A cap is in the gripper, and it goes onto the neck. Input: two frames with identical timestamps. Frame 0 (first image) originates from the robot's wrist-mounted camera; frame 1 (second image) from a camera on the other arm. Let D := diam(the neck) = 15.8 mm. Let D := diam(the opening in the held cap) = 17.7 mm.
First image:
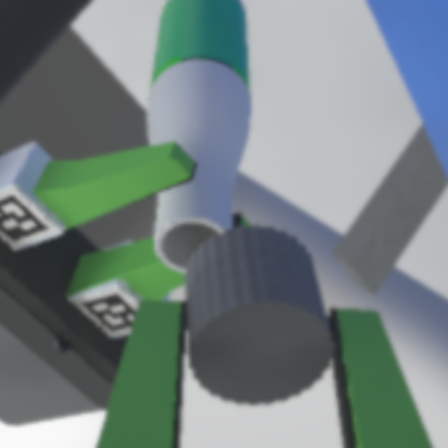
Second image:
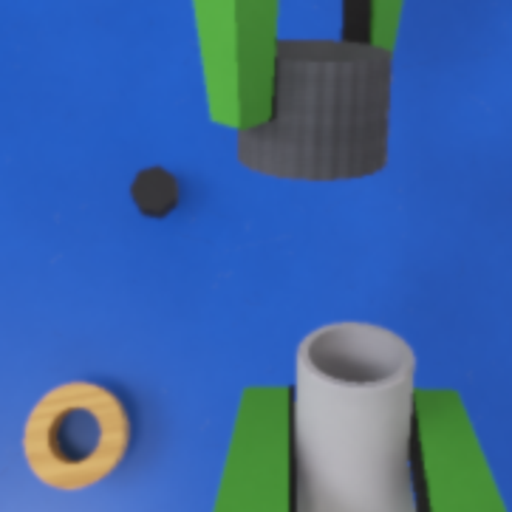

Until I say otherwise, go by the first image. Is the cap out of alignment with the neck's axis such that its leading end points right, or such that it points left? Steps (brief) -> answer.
Leading end at (249, 276)
10 mm back along its center line: (256, 322)
If it were straight, that would be at (251, 324)
The difference has a component of 5.1 px right
At about 6.34 px/mm, that's 5.1 / 6.34 = 0.8 mm
Its tail end leans asin(0.8 / 10) = 5° that way, so its leading end points left
Answer: Left
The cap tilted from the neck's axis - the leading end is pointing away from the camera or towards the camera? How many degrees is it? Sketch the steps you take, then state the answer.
Leading end at (249, 276)
10 mm back along its center line: (256, 322)
If it were straight, that would be at (251, 324)
The difference has a component of 1.9 px towards the camera
At about 4.4 px/mm, that's 1.9 / 4.4 = 0.4 mm
Its tail end leans asin(0.4 / 10) = 2° that way, so its leading end points away from the camera
Answer: 2° away
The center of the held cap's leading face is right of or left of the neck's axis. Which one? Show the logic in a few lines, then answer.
Leading end at (249, 276), neck at (193, 246)
Gap along the axis ≈ 21.5 mm
Pushed straight on, it lands at (246, 190)
Its miss has a component of 52.7 px right
Scale that way ≈ 5.06 px/mm
Offset = 52.7 / 5.06 = 10.4 mm
Answer: Right
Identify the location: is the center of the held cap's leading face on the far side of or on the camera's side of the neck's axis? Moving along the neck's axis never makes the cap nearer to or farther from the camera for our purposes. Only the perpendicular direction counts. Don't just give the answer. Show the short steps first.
The first image: leading end at (249, 276), neck at (193, 246)
The second image: leading end at (312, 158), neck at (355, 353)
Let g be the gap along the axis, d the offset away from the first image's camera, and s the offset to the right in the first image
s ≈ 10.4 mm
In the first image it looks 4.3 mm out along the axis: 0.7 g + 0.71 d - 0.03 s = 4.3
In the second image it looks 26.9 mm out along the axis: 0.84 g - 0.27 d + 0.48 s = 26.9
Solving: g = 21.4 mm, d = -14.6 mm
Answer: Camera's side
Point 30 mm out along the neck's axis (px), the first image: (187, 377)
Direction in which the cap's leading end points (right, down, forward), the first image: [-0.06, -0.45, 0.89]
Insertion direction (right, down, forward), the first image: [0.02, -0.49, 0.87]
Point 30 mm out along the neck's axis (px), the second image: (365, 144)
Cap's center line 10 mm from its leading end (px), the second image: (314, 92)
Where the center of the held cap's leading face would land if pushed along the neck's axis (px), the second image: (308, 288)
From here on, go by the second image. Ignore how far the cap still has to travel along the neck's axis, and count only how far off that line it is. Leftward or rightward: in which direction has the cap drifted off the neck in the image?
Leftward
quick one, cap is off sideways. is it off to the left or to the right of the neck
to the left
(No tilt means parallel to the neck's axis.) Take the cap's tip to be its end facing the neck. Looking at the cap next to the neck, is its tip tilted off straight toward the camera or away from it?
Its tip is tilted off toward the camera.
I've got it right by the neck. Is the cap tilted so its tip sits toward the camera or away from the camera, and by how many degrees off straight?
Tip toward the camera, 5°
